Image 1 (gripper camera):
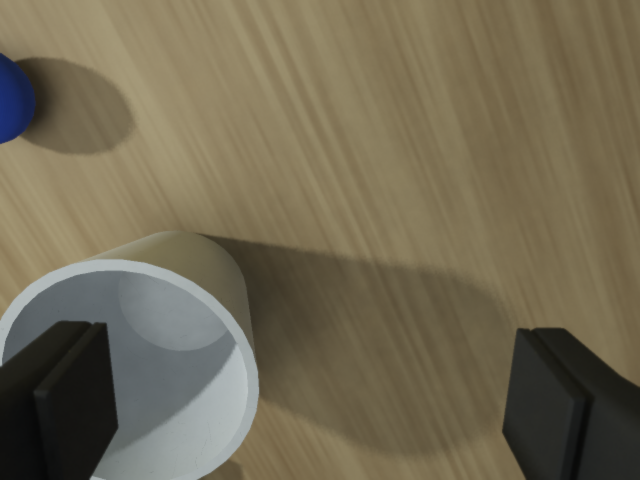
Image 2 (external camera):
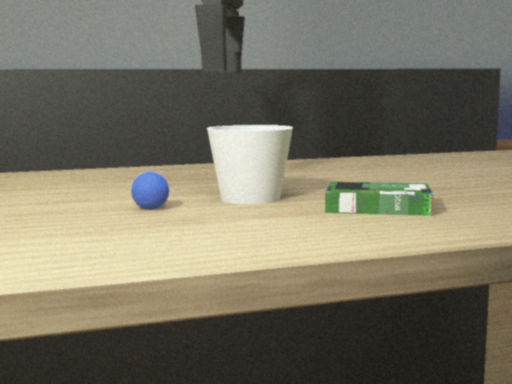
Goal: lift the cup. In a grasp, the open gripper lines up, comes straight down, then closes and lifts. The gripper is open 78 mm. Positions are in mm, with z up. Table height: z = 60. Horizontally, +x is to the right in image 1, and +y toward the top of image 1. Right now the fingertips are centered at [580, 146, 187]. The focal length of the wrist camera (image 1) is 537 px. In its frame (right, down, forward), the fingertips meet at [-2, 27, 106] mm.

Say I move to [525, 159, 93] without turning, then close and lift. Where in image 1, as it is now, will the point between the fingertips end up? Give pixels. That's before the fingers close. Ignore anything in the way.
[160, 203]

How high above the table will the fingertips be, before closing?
33 mm

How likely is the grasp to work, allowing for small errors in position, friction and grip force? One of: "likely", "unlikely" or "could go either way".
unlikely

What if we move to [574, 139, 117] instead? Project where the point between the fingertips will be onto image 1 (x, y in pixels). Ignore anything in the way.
[296, 278]

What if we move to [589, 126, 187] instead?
[356, 462]

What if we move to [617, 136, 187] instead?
[497, 420]

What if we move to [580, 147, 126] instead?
[313, 267]

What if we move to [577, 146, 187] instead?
[298, 378]

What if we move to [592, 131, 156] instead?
[360, 363]

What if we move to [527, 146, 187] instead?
[44, 379]

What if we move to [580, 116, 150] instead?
[313, 399]
